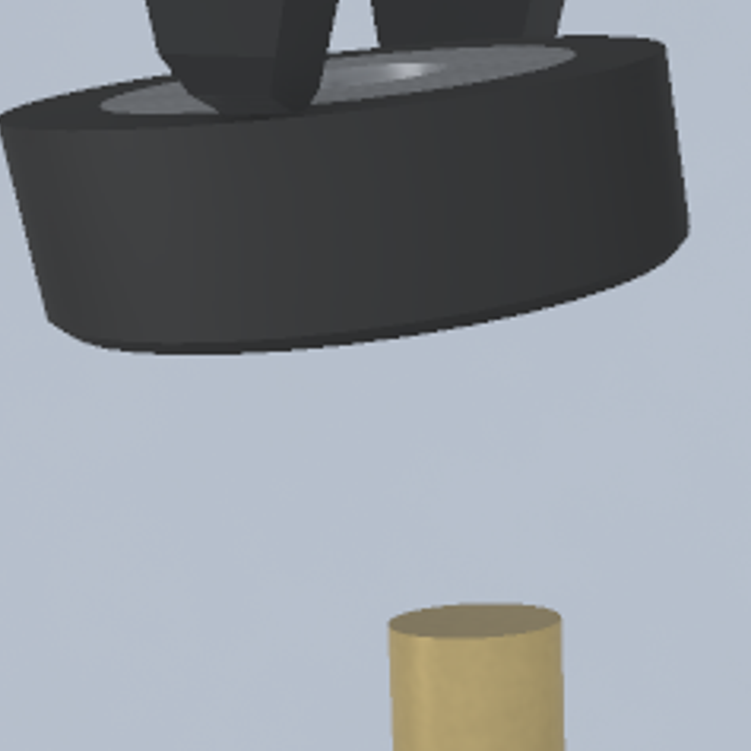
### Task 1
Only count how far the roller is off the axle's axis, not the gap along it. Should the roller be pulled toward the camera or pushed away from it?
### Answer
pushed
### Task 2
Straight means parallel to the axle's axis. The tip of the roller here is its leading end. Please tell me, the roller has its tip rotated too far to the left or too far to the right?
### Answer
Too far to the right.
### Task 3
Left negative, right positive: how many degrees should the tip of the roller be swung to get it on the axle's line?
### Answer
-8°
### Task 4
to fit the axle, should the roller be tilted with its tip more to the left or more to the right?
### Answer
left
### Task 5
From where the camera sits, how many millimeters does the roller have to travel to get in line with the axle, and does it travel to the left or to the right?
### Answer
4.3 mm, to the right
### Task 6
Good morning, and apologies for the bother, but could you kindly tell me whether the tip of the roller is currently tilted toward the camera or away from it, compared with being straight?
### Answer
Away
